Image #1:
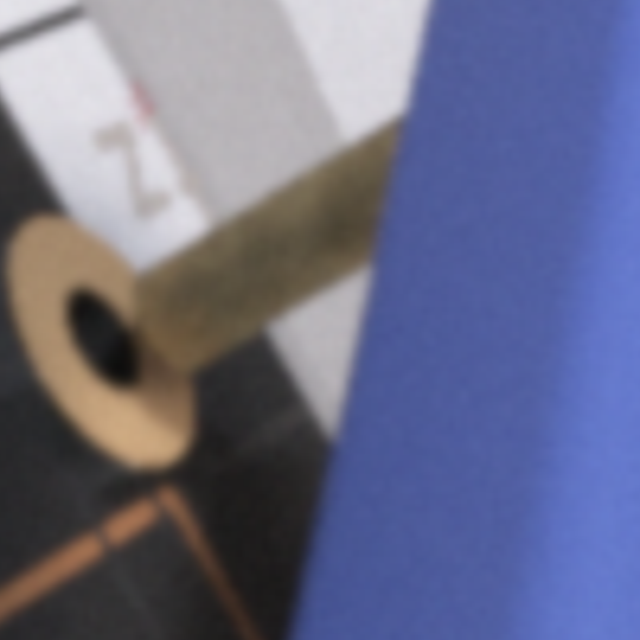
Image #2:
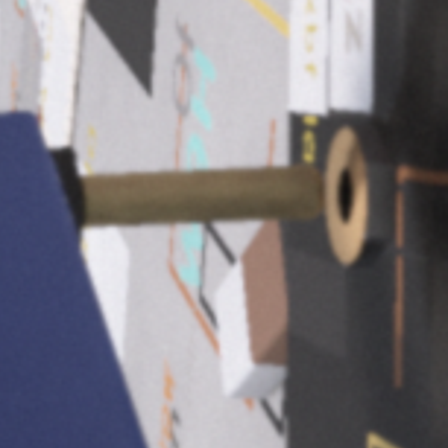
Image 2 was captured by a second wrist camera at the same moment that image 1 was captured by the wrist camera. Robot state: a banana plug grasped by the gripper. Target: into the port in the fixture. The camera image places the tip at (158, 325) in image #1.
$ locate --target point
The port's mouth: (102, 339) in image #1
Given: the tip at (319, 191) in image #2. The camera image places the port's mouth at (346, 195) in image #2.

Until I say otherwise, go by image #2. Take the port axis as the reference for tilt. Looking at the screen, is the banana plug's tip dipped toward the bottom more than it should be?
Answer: No
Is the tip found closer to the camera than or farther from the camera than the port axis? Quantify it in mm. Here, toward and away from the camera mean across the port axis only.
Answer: 0.6 mm closer
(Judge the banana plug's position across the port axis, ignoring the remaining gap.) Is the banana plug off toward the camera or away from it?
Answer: toward
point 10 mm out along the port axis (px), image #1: (312, 212)
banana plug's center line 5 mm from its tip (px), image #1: (259, 265)
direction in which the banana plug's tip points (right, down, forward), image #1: [-0.72, 0.52, 0.46]
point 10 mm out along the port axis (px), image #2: (209, 192)
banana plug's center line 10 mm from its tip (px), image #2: (182, 197)
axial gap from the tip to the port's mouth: 2.1 mm
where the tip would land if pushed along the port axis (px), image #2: (348, 191)
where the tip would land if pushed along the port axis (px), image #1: (114, 352)
